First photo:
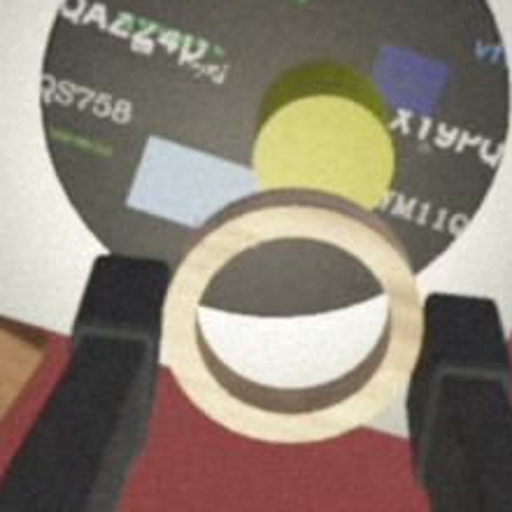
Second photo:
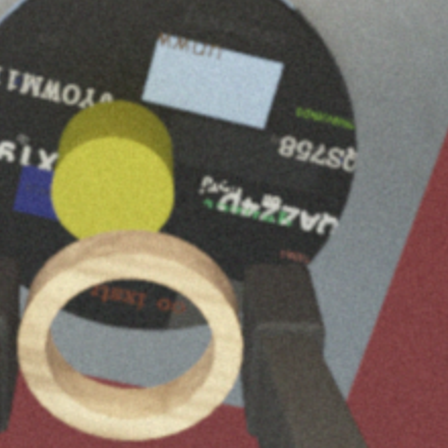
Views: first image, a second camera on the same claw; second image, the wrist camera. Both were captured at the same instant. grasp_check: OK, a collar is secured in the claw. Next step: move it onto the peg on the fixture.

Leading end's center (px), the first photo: (293, 303)
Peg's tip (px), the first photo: (323, 162)
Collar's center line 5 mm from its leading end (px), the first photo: (293, 321)
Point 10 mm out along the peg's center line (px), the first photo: (324, 188)
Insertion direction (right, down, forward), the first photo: [-0.05, -0.35, 0.93]
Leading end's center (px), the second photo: (131, 322)
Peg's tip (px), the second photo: (112, 193)
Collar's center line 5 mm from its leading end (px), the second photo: (130, 343)
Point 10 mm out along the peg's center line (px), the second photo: (110, 220)
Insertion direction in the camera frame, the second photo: [-0.03, -0.39, 0.92]
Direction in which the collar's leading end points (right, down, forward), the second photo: [-0.02, -0.43, 0.90]
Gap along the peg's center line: 42.9 mm
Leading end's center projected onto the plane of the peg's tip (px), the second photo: (137, 188)
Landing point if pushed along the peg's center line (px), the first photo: (294, 166)
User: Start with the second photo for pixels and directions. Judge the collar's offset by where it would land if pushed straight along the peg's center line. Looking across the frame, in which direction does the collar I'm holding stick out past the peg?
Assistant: To the right.
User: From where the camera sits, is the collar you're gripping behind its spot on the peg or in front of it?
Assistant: In front
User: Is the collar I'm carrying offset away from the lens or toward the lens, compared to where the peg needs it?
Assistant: It's offset toward the lens.
